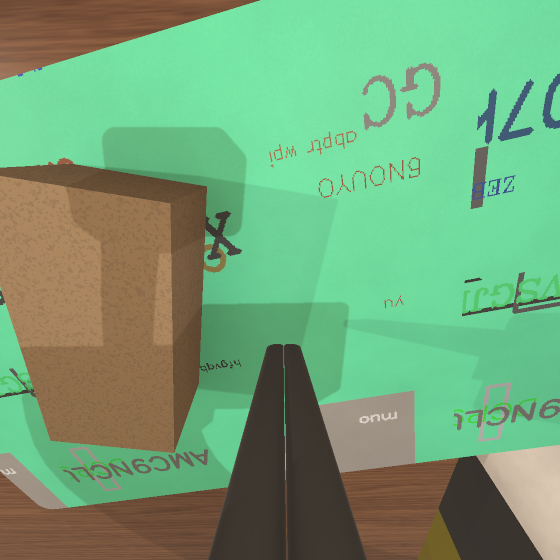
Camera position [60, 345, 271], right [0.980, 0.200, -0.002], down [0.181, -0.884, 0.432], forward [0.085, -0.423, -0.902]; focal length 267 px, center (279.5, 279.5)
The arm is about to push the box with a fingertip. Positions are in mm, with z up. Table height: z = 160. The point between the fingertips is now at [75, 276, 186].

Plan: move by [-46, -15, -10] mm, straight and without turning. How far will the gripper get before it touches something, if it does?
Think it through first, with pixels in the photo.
Path of the gripper's tip: [283, 348] to [174, 344]
Height above the table: 26 mm to 17 mm
After 33 mm, a finger hits the box at [171, 374].
Answer: About 33 mm

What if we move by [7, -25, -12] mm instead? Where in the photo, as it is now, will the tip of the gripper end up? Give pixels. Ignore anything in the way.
[287, 373]
